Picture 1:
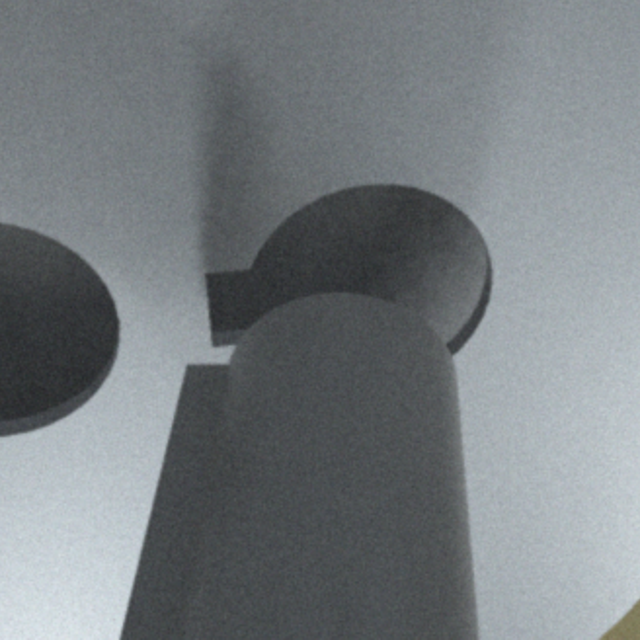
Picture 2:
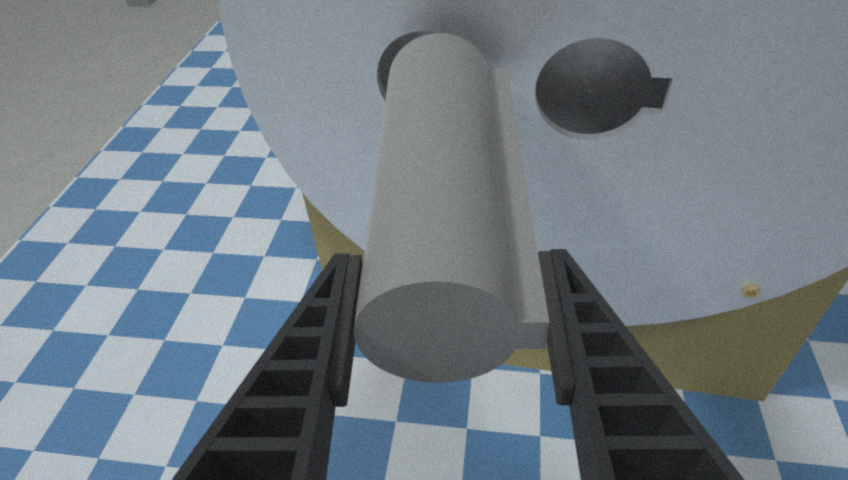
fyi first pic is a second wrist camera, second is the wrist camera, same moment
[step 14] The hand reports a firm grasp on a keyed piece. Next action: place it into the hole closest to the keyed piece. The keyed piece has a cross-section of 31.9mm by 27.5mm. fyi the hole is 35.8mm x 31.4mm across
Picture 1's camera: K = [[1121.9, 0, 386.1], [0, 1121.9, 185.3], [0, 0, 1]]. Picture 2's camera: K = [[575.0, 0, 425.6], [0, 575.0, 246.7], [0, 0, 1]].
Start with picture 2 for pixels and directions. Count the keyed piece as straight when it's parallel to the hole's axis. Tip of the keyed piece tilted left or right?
Left
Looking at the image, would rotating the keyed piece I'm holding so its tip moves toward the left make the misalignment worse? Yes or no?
Yes
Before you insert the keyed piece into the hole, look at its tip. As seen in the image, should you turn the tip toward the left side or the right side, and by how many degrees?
The right side, 10 degrees
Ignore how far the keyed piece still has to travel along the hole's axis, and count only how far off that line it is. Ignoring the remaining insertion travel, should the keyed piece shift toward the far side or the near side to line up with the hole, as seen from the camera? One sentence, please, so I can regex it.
It should shift toward the far side.
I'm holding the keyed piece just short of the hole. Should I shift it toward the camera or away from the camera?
I should shift it away from the camera.
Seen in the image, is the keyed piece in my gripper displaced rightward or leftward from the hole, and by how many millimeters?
Rightward, 3 mm
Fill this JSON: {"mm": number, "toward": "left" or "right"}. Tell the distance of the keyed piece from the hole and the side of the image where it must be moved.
{"mm": 3, "toward": "left"}
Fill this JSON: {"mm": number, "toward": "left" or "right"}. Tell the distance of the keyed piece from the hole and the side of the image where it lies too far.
{"mm": 3, "toward": "right"}
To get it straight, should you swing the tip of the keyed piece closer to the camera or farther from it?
closer
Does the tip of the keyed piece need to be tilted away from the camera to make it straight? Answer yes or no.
no
